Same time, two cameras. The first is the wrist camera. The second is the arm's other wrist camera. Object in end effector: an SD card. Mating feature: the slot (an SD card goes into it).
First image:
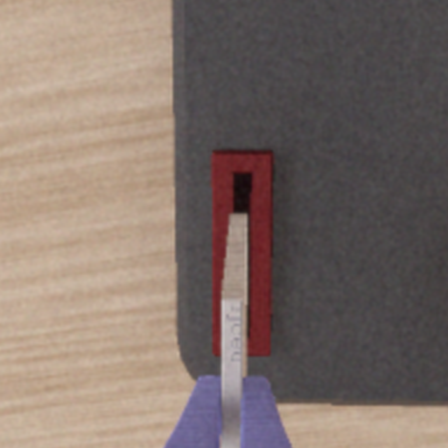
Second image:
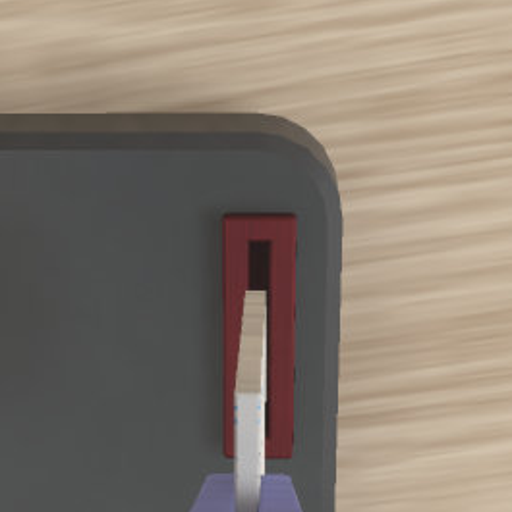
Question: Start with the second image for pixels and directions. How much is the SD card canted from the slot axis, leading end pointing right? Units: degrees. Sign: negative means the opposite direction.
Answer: 0.2
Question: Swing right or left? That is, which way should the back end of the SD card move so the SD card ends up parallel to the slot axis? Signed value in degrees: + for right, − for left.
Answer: 0.2
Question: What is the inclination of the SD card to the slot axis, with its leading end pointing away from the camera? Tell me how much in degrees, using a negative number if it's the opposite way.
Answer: -0.2
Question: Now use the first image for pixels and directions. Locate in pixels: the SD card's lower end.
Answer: [238, 306]
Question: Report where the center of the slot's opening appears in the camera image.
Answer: [241, 258]
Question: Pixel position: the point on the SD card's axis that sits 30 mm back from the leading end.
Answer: [232, 404]
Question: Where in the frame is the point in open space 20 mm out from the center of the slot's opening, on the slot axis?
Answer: [238, 305]
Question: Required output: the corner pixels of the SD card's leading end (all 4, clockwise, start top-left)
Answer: [230, 214], [247, 214], [246, 394], [230, 393]
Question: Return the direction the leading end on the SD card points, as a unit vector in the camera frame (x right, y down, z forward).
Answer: [0.06, -0.36, 0.93]
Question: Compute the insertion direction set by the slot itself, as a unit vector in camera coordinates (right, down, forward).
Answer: [0.06, -0.37, 0.93]
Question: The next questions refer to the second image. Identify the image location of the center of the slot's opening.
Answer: [258, 342]
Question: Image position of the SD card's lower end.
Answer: [255, 399]
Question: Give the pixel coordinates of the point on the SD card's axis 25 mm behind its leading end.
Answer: [249, 492]
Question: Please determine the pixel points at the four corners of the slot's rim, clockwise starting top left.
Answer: [248, 242], [270, 242], [268, 437], [247, 436]
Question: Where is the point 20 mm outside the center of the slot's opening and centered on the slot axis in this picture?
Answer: [255, 397]
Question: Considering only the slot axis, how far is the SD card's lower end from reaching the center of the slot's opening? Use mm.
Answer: 20.5 mm
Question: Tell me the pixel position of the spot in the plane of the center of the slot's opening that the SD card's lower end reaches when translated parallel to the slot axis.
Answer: [258, 342]
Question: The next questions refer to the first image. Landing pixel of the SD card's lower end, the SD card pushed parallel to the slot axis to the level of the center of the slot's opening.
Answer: [242, 258]
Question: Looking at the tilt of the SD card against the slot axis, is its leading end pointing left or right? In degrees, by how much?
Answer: left, 0.2 deg
